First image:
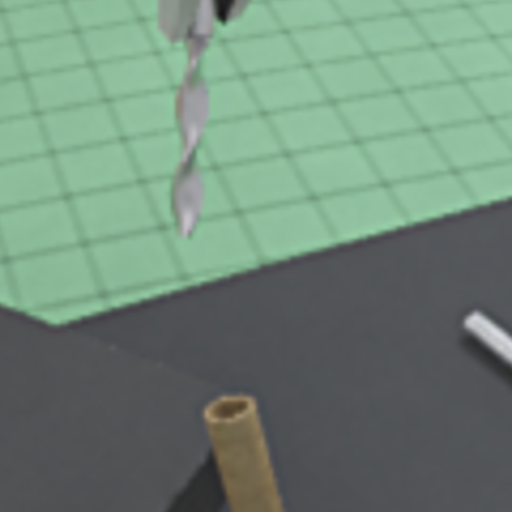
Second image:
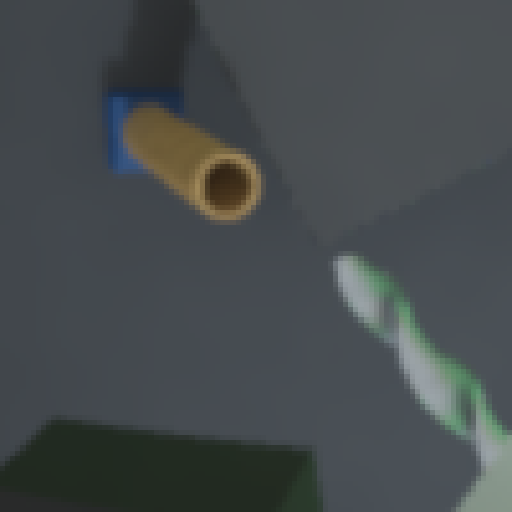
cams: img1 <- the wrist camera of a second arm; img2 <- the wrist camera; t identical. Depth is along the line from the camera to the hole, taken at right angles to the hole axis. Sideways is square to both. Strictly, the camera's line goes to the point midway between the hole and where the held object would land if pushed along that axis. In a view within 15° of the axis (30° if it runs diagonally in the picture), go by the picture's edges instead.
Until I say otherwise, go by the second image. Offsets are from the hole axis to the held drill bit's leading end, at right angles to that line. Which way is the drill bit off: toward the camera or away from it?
Away from the camera, 3 mm.

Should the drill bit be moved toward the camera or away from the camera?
toward the camera

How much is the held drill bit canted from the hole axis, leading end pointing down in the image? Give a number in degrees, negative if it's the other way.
-16

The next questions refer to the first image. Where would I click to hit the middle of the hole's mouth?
(229, 408)

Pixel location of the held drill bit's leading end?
(184, 234)

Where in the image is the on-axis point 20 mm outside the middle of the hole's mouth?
(208, 333)

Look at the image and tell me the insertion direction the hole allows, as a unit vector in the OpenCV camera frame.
[0.21, 0.86, 0.46]

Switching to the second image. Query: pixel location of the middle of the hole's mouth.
(227, 186)

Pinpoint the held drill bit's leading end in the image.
(355, 268)

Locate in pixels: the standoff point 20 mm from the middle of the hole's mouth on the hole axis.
(272, 216)

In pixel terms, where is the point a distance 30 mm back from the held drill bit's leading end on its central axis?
(462, 404)

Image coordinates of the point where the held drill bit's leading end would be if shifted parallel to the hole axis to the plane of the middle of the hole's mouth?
(242, 196)

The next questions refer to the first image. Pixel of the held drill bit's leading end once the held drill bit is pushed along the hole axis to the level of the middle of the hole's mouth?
(229, 401)

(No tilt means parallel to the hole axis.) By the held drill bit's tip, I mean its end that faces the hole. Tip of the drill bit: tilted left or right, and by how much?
Left by 18°
